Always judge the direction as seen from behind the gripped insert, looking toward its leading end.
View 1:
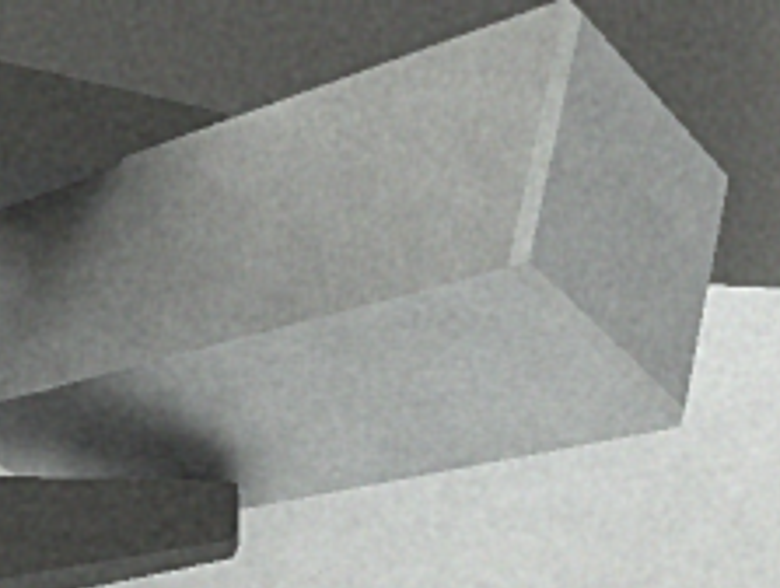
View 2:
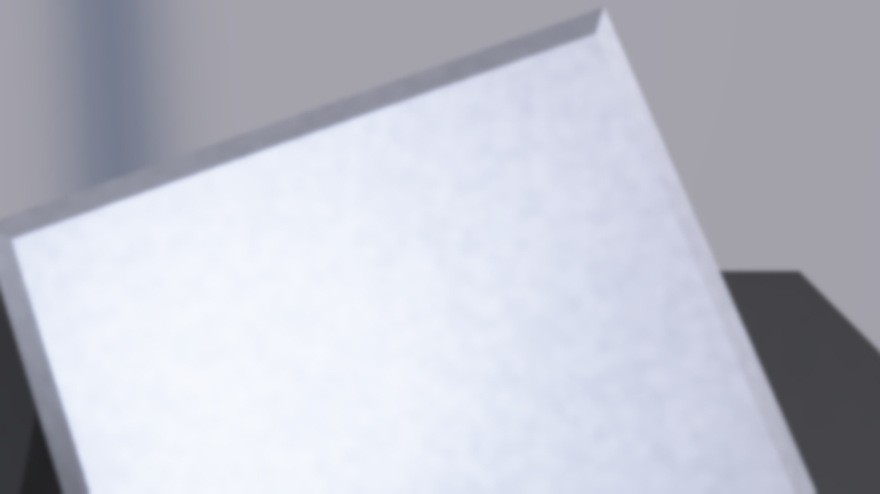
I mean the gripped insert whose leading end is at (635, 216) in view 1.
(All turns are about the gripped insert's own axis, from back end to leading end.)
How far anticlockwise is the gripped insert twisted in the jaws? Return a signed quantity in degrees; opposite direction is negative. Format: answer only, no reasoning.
+19
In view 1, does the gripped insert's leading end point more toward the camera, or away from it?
Toward
